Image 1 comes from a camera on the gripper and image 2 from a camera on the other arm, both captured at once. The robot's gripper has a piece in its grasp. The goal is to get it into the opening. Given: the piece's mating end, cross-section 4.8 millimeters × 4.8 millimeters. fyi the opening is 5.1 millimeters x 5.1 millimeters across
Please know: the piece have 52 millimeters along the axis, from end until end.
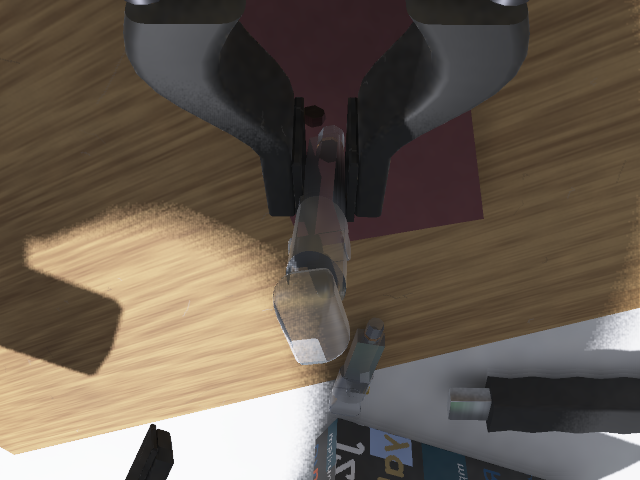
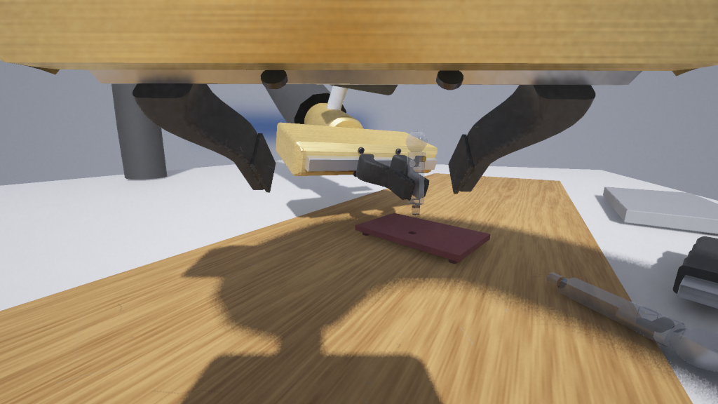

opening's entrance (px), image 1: [313, 116]
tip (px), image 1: [331, 135]
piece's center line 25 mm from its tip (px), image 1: [323, 215]
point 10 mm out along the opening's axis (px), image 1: [310, 142]
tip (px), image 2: [415, 214]
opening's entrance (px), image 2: [412, 232]
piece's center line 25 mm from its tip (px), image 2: [416, 175]
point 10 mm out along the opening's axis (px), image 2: [413, 217]
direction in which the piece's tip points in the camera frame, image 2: [0.03, 0.98, 0.19]
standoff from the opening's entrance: 11.2 mm
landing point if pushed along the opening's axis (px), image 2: [415, 230]
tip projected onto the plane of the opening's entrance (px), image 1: [334, 106]
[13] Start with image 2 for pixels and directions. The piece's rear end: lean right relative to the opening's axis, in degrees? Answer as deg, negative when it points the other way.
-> -2
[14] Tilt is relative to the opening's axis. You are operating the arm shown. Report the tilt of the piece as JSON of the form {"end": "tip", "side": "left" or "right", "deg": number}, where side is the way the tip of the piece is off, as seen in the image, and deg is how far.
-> {"end": "tip", "side": "right", "deg": 2}
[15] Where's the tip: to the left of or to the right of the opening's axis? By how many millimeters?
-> 1.5 mm right
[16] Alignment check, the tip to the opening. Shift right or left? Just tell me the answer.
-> left
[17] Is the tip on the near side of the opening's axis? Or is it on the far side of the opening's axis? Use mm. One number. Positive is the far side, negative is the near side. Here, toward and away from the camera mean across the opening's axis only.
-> +4.8
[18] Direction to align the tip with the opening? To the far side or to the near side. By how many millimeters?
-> 4.8 mm to the near side
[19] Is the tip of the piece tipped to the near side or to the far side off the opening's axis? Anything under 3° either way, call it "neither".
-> neither
